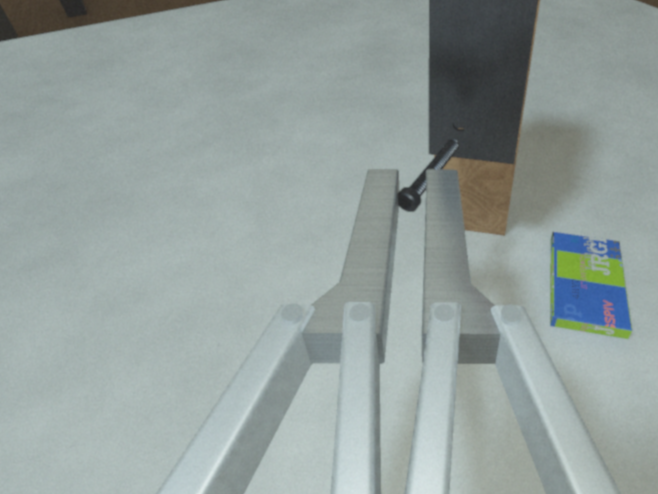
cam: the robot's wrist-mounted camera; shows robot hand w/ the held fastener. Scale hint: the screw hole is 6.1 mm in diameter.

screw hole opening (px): (460, 124)
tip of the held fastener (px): (453, 144)
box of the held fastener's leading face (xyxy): [447, 138, 459, 149]
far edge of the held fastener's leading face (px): (452, 149)
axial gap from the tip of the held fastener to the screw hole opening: 17 mm
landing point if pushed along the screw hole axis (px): (460, 118)
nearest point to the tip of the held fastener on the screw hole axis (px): (453, 150)
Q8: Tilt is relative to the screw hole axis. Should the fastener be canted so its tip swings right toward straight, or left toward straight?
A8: Left
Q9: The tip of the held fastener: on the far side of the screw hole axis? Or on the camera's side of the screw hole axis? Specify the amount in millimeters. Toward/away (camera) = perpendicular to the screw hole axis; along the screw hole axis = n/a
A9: camera's side, 3 mm
